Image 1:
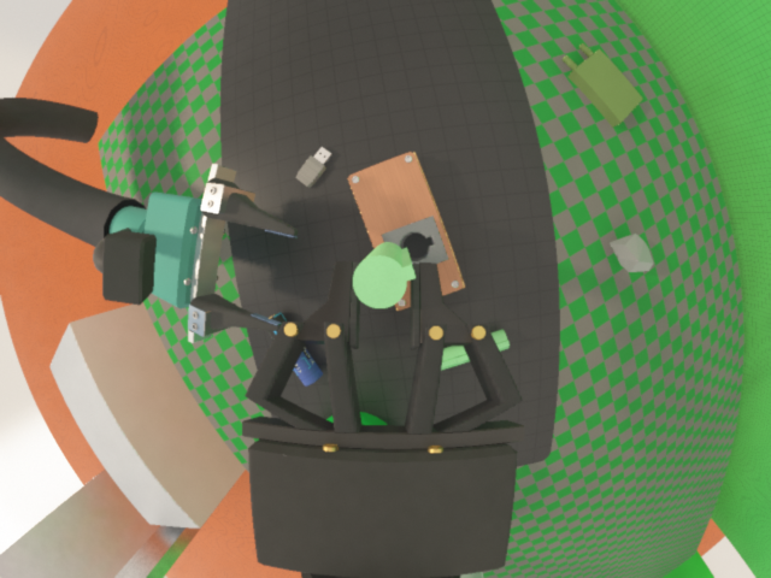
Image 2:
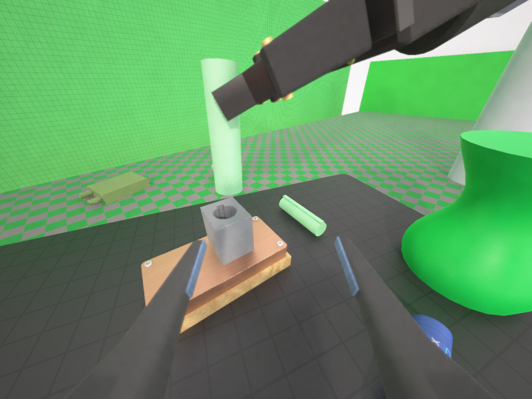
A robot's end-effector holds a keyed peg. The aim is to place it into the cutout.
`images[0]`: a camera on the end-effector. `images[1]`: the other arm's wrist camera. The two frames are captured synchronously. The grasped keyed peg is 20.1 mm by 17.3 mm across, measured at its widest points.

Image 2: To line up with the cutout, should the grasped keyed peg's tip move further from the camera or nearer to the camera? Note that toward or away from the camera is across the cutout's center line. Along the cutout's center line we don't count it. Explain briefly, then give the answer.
Leading end at (229, 189), cutout at (225, 211)
Gap along the axis ≈ 26.8 mm
Pushed straight in, it lands at (233, 221)
Its miss has a component of 11.0 px nearer to the camera
Scale that way ≈ 0.78 px/mm
Offset = 11.0 / 0.78 = 14.1 mm
=> further
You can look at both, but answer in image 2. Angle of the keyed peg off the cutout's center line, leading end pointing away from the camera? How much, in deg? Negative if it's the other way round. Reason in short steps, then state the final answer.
If it were straight, the keyed peg would be seen about 61° from end-on
It's seen about 65° from end-on
Its rear end leans 65 - 61 = 4° further from the camera, so its leading end points nearer to the camera
=> -4
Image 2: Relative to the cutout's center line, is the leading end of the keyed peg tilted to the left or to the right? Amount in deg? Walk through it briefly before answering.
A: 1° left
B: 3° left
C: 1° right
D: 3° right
Leading end at (229, 189)
50 mm back along its center line: (222, 103)
If it were straight, that would be at (217, 104)
The difference has a component of 5.5 px to the right
At about 1.96 px/mm, that's 5.5 / 1.96 = 2.8 mm
Its rear end leans asin(2.8 / 50) = 3° that way, so its leading end points to the left
=> B
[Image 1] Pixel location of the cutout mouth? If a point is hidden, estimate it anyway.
(415, 246)
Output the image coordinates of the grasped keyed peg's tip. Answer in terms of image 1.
(388, 258)
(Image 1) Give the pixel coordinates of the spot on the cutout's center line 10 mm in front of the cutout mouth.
(414, 247)
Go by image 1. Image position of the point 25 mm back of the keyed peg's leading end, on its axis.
(386, 264)
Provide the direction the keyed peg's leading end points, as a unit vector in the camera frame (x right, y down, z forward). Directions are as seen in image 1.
[0.05, -0.22, 0.98]
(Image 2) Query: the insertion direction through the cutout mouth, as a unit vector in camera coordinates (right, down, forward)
[0.01, 0.84, 0.54]
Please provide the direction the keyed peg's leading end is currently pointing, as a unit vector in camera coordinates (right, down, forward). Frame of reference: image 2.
[-0.03, 0.88, 0.47]
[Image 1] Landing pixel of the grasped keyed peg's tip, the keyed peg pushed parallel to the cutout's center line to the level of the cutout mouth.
(392, 255)
